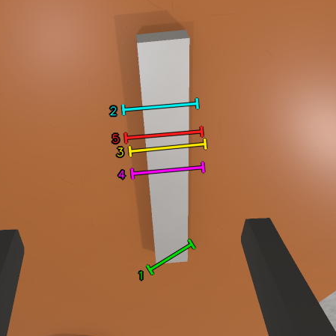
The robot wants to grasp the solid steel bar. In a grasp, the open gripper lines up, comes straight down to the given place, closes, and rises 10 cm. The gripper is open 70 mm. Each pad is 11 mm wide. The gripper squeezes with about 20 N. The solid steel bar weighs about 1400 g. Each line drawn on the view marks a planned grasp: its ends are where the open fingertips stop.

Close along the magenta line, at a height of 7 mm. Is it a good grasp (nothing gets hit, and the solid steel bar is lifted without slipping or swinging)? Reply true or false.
true
